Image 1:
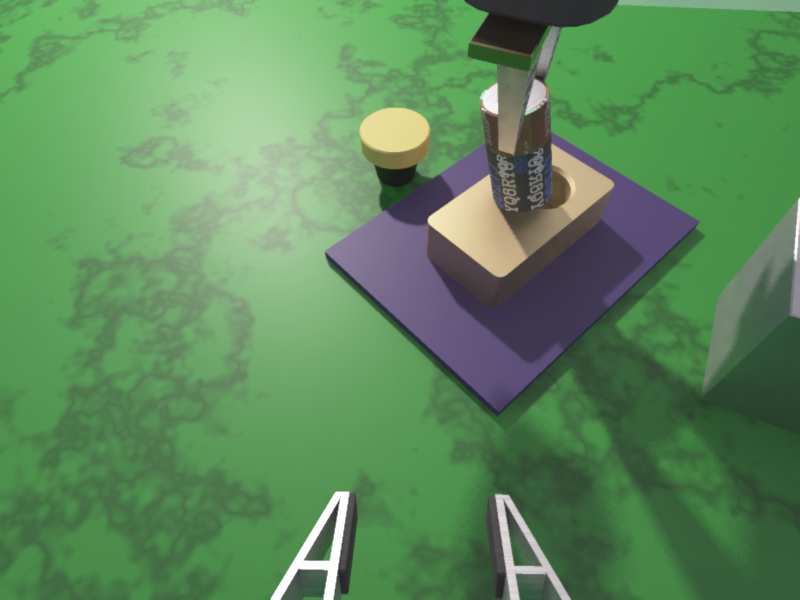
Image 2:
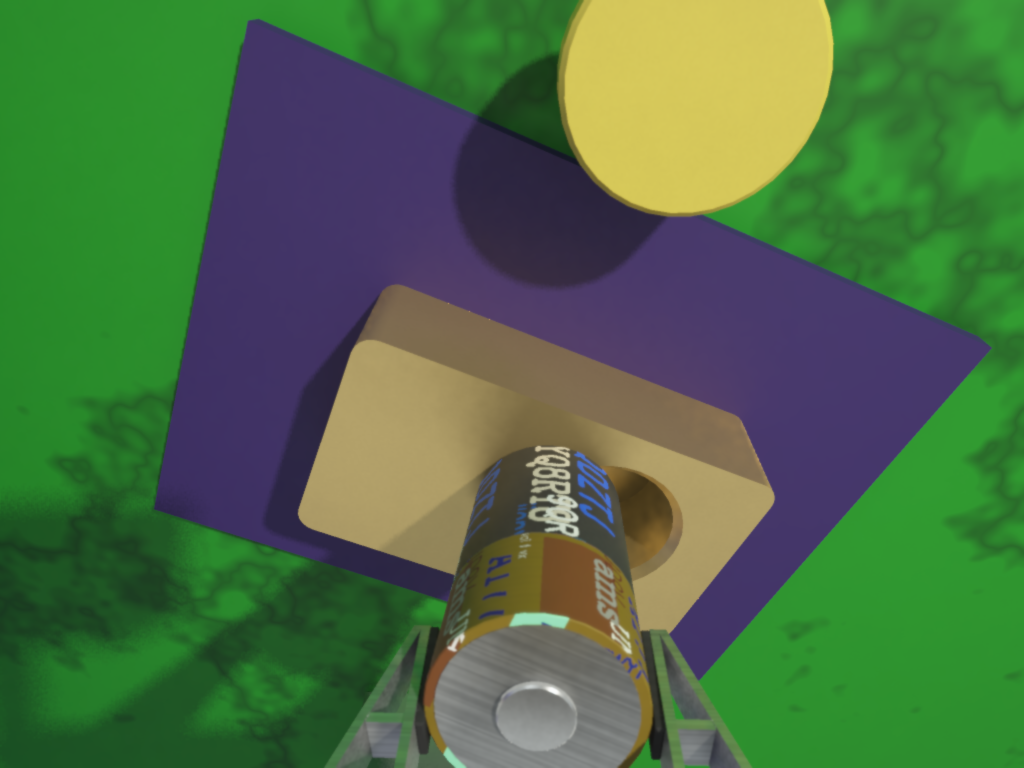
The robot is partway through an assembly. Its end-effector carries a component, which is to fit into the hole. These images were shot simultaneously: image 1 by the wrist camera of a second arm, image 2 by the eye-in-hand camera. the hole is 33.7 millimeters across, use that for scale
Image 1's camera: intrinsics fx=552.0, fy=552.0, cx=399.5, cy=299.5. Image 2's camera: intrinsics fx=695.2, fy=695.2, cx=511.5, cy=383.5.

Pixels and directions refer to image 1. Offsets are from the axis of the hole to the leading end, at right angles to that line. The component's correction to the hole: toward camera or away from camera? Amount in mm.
Away from camera, 12 mm.
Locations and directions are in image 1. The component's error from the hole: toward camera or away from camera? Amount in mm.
Toward camera, 12 mm.
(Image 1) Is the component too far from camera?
No
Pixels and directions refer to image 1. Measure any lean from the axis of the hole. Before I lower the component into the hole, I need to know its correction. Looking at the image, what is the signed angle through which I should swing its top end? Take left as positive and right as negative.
-13°
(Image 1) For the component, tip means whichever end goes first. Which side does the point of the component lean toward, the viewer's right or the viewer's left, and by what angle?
The viewer's right, 13°
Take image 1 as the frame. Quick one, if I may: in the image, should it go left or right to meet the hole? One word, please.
right
